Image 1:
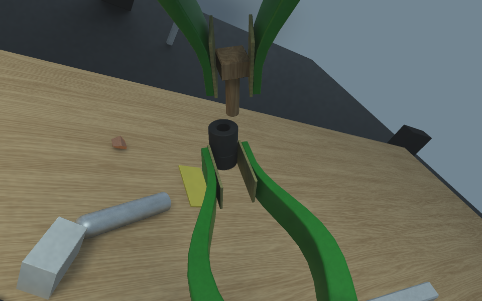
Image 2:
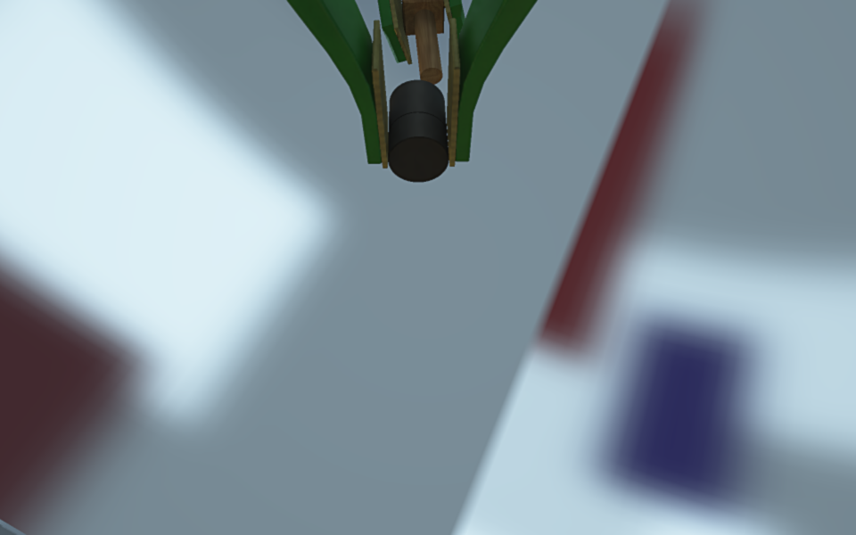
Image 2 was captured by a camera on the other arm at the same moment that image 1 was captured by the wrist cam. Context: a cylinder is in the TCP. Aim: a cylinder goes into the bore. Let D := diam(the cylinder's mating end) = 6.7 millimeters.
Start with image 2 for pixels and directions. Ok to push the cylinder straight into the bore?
No. Swing the cylinder's rear end 3° right and 10° to the far side, pivoting on its leading end. Move the cylinder 4 mm left and 2 mm to the far side. Then push it straight in.
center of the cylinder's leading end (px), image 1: (232, 112)
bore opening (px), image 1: (223, 126)
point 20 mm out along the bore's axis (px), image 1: (223, 92)
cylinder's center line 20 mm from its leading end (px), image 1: (232, 79)
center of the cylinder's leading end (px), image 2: (431, 76)
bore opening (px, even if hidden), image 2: (417, 103)
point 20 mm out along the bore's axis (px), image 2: (415, 62)
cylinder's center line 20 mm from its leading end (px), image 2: (425, 28)
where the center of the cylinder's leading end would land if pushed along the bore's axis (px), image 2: (432, 96)
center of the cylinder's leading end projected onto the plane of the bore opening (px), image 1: (232, 127)
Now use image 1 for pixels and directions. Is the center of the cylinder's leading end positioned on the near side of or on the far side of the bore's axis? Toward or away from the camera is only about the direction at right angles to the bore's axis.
near side
